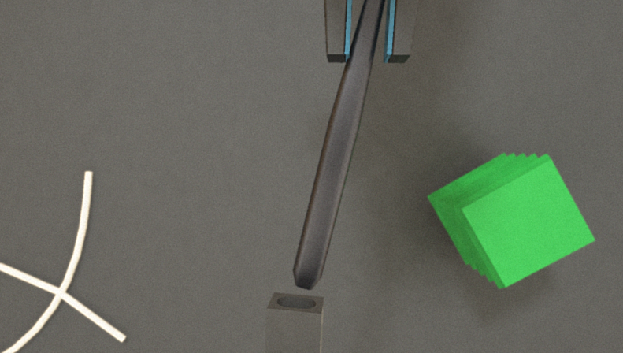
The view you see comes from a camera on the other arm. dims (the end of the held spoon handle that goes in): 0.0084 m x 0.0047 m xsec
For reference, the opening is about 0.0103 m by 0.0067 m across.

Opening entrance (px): [296, 302]
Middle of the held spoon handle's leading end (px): [303, 286]
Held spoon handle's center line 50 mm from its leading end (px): [347, 111]
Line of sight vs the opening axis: 66 degrees
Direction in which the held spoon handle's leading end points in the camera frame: [-0.23, 0.96, 0.14]
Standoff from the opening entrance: 0.6 mm
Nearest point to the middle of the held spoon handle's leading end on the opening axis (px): [296, 300]
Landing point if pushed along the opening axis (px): [303, 288]
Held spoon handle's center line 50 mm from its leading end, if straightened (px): [311, 107]
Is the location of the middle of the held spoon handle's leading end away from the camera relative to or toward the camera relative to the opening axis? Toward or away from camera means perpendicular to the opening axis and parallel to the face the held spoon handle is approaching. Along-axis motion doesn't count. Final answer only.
Away
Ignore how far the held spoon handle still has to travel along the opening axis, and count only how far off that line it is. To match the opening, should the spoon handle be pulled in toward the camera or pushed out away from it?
Pulled in
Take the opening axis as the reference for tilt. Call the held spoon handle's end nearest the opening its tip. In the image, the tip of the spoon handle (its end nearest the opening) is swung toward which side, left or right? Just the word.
left
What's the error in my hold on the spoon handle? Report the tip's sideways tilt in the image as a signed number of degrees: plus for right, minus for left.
-11°
